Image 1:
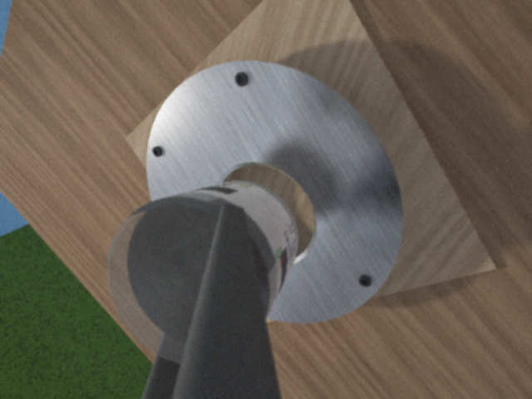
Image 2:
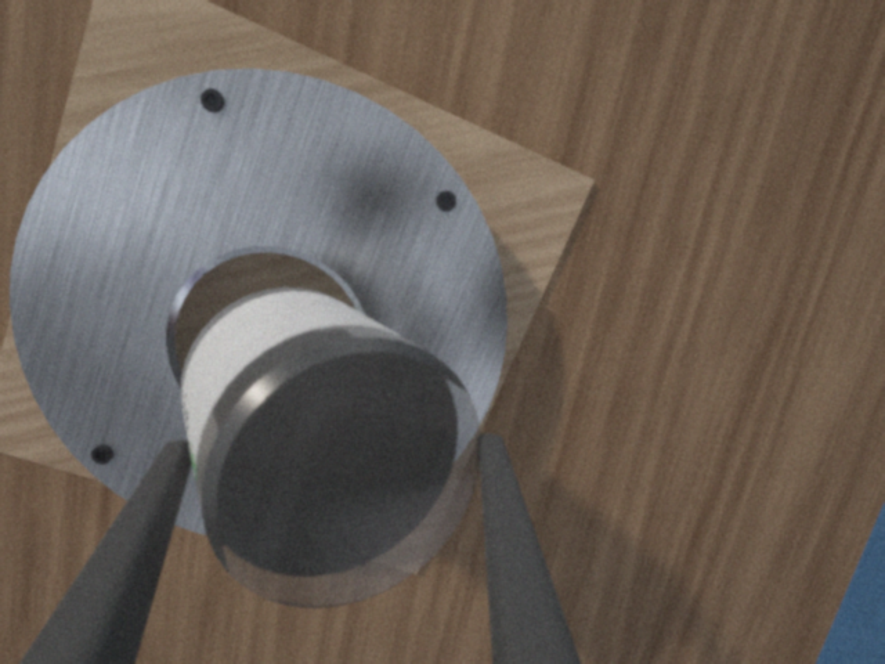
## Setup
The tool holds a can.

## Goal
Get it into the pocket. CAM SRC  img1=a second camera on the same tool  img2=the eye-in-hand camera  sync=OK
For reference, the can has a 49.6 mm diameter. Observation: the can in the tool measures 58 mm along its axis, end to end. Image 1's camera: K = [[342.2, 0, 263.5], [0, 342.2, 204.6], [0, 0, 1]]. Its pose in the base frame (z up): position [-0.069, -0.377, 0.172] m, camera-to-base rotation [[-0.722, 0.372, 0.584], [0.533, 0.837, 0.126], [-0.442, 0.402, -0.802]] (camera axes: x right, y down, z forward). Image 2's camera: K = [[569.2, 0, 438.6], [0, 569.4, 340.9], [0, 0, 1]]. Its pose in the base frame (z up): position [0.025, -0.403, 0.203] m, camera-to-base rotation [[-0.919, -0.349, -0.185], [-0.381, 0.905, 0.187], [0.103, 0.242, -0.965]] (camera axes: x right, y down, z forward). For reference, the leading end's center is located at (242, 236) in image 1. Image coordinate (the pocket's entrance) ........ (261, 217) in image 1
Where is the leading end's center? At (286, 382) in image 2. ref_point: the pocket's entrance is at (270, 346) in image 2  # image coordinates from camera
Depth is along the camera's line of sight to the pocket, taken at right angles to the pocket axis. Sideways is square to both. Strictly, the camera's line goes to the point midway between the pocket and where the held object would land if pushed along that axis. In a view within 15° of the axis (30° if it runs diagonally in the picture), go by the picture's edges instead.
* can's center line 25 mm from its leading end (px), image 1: (222, 253)
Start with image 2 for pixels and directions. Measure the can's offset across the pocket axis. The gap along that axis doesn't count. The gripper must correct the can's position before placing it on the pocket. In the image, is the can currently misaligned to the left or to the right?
To the right
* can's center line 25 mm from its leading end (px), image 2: (311, 416)
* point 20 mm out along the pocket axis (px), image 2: (256, 365)
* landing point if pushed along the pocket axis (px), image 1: (272, 207)
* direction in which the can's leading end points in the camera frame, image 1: [0.24, -0.15, 0.96]
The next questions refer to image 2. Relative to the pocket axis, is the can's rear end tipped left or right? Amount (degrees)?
18° right
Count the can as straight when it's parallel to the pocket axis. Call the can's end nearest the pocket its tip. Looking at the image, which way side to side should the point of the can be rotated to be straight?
Right
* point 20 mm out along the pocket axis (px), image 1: (242, 235)
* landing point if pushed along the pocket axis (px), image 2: (302, 351)
